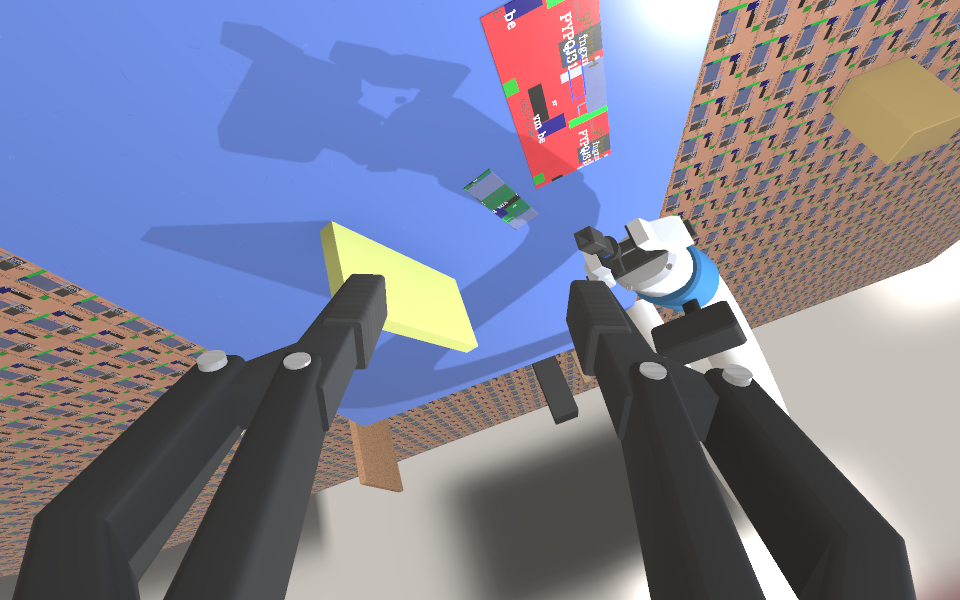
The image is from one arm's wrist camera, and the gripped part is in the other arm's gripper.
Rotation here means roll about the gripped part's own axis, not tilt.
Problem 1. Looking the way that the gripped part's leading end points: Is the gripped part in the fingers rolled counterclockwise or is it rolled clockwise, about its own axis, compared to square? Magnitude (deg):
5° counterclockwise
